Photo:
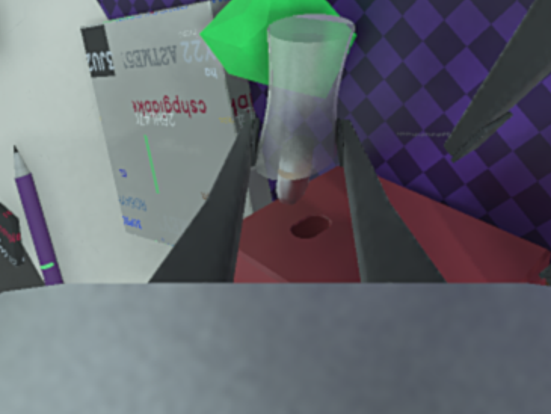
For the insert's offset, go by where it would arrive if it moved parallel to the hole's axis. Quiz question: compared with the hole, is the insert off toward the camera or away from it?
Away from it
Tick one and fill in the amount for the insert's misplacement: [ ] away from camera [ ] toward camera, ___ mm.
Away from camera, 1.8 mm
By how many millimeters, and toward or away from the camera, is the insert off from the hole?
1.8 mm away from the camera.
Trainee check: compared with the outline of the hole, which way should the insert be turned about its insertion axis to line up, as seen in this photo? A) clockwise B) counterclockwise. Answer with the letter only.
A
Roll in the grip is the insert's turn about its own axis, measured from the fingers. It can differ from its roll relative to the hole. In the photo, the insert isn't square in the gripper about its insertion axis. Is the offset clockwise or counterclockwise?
Clockwise
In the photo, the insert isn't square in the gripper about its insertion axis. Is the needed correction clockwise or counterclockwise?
Counterclockwise
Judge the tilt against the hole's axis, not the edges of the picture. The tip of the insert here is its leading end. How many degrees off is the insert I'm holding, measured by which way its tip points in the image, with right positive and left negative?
-5°
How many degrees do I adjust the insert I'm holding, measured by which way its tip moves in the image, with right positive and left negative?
5°
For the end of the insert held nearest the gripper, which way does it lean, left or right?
right
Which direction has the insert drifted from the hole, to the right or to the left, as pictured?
It has drifted to the left.
